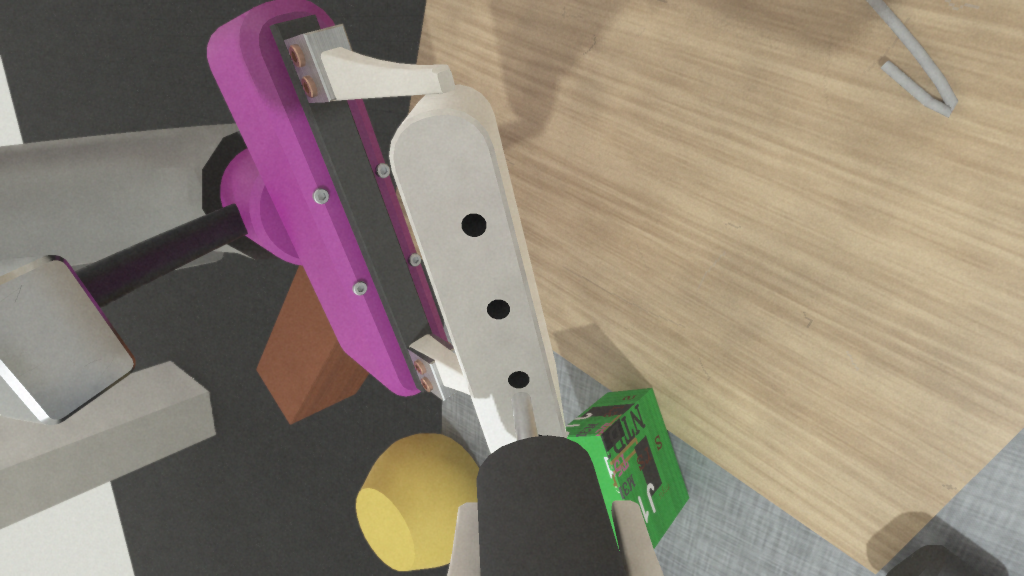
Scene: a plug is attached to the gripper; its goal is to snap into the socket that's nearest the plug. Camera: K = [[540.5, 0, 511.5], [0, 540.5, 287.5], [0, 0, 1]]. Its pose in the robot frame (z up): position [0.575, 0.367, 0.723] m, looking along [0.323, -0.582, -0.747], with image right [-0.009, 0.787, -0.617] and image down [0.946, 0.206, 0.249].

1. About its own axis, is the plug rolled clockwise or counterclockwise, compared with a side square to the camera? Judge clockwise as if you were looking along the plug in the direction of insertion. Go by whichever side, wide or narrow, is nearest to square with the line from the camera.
Counterclockwise

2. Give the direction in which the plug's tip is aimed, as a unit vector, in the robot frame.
[-0.15, -0.68, -0.72]

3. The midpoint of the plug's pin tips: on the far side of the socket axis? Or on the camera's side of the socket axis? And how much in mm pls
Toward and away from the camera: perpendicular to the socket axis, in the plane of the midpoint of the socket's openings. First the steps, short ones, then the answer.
Tip at (530, 430), socket at (528, 412)
Gap along the axis ≈ 3.5 mm
Pushed straight in, it lands at (529, 419)
Its miss has a component of 7.7 px away from the camera
Scale that way ≈ 3.34 px/mm
Offset = 7.7 / 3.34 = 2.3 mm
So: Far side, 2.3 mm

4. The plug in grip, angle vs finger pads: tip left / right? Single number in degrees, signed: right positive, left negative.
-4

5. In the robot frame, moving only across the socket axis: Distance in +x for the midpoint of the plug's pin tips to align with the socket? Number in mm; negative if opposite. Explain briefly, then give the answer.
Move right ≈ -0.2 mm, along [-0.08, 0.78, -0.62]
Move away from the camera ≈ -2.3 mm, along [0.98, -0.04, -0.18]
x: -0.2 × -0.08 + -2.3 × 0.98 = -2.2 mm
So: -2.2

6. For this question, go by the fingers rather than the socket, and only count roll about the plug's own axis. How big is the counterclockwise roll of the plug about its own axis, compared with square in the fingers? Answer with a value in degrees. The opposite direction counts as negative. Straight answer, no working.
+14

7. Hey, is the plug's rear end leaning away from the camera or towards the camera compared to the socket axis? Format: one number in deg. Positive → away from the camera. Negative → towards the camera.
0

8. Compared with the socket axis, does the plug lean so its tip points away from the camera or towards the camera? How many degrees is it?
0°

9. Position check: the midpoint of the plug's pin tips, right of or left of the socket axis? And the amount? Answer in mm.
Right, 0.2 mm

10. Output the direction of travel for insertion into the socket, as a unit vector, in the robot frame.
[-0.16, -0.63, -0.76]

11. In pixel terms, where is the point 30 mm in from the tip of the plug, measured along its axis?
(550, 548)

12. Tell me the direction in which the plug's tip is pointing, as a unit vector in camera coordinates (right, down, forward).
[-0.09, -0.46, 0.88]

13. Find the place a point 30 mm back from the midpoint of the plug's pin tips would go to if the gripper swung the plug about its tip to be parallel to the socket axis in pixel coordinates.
(538, 549)
